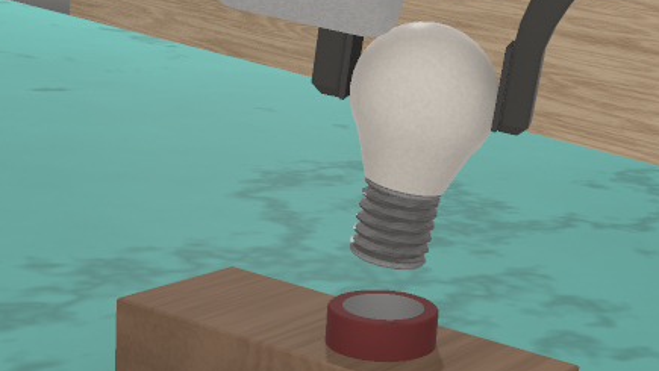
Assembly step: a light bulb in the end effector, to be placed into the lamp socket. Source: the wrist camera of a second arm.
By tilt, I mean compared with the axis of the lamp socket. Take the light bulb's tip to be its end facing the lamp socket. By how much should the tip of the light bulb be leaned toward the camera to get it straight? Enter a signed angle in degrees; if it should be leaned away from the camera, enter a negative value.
2°
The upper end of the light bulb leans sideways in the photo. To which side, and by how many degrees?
Right, 9°
